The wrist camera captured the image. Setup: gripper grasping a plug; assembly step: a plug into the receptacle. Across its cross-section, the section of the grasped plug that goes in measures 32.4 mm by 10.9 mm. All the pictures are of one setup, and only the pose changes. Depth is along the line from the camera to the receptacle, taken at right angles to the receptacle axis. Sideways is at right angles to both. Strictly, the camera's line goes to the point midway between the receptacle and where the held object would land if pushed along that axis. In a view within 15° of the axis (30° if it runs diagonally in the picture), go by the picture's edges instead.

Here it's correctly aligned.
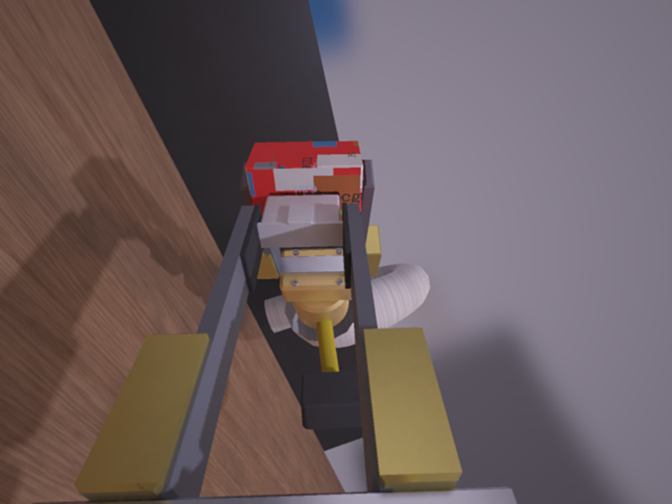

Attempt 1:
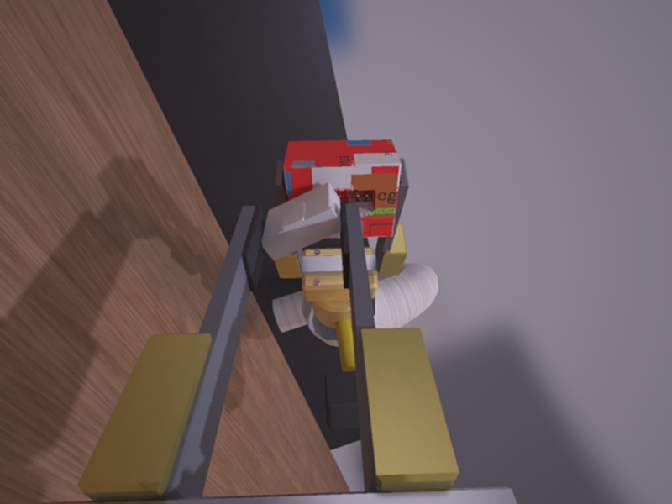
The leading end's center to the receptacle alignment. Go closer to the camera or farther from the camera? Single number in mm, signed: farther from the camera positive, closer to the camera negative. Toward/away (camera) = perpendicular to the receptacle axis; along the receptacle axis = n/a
-1
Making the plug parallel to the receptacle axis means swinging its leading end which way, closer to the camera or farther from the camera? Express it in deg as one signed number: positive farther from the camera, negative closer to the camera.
0
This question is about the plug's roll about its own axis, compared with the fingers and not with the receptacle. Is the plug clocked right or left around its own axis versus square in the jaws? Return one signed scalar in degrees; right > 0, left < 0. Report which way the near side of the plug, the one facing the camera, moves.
-27
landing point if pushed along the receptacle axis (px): (303, 203)

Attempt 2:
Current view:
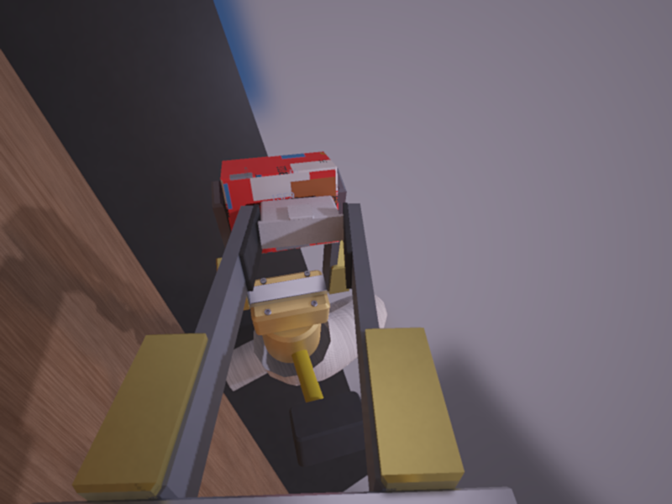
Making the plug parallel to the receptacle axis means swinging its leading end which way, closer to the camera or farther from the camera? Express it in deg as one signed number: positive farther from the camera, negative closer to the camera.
-1
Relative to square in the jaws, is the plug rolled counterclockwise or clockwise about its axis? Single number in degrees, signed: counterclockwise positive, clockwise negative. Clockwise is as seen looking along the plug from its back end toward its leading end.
0
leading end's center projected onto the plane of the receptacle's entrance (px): (296, 207)

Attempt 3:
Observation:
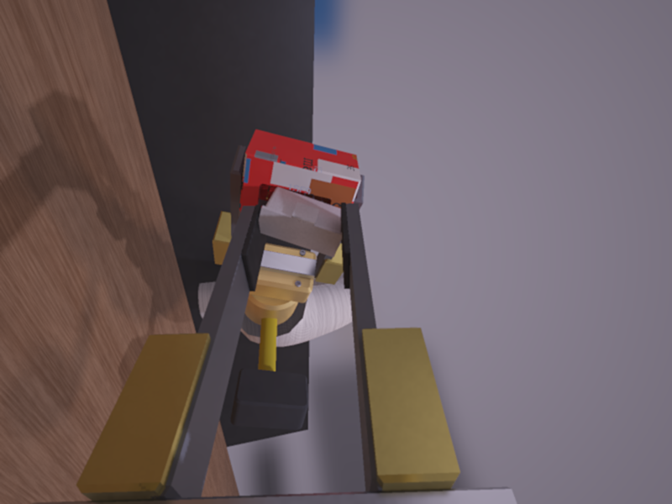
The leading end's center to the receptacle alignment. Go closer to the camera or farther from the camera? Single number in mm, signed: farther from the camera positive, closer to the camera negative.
-1
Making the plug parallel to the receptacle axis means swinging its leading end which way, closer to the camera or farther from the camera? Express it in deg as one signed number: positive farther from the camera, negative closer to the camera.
-5
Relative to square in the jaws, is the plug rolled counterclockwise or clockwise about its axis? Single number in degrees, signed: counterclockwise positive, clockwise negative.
-20
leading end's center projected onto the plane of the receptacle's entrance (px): (307, 205)

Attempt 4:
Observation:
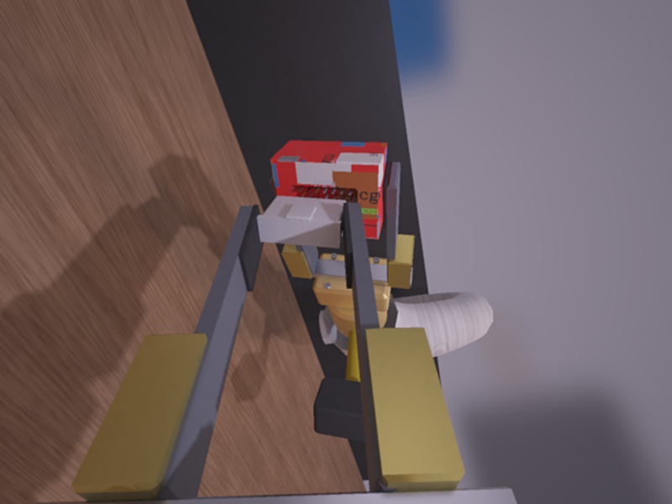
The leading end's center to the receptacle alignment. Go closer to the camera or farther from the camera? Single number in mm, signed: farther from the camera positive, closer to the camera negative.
-3
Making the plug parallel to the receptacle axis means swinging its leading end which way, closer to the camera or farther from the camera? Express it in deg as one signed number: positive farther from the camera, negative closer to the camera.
-5
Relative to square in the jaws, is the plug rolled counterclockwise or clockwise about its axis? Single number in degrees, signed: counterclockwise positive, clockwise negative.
-1
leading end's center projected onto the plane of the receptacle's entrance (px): (316, 200)
